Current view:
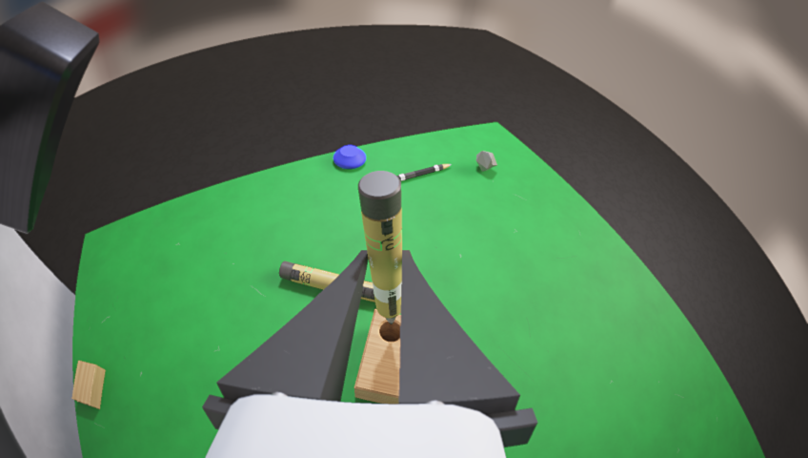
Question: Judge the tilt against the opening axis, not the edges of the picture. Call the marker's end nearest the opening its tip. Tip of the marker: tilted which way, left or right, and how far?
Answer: 7° to the right
